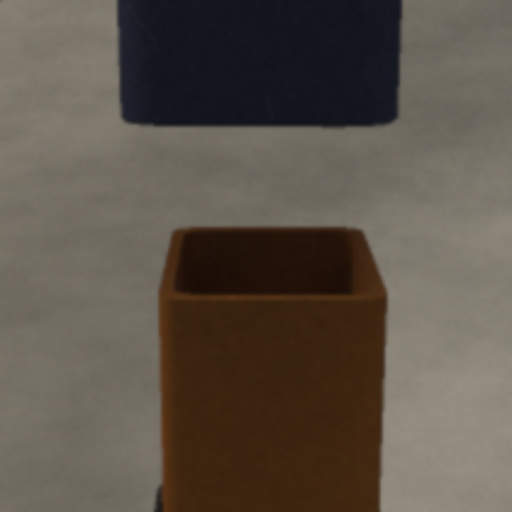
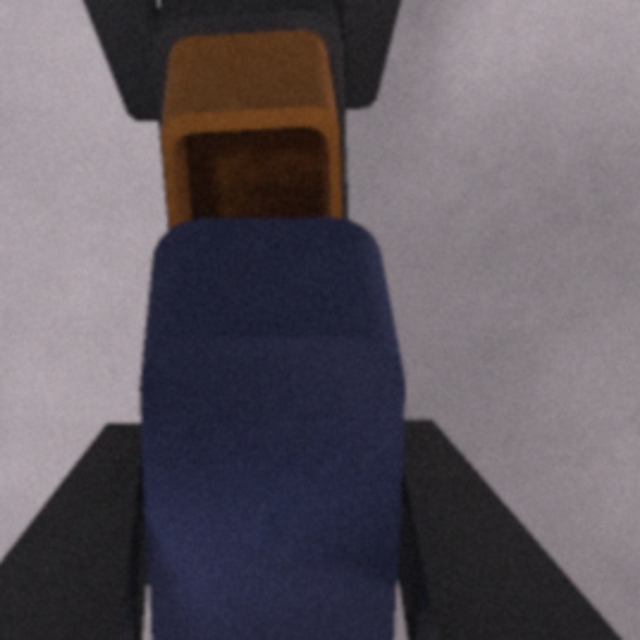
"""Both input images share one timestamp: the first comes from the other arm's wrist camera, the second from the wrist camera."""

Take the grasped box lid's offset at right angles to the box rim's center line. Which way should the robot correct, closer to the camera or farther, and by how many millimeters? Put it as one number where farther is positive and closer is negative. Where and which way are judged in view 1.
-8.1 mm
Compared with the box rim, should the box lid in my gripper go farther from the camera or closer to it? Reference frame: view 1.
It should go closer to the camera.
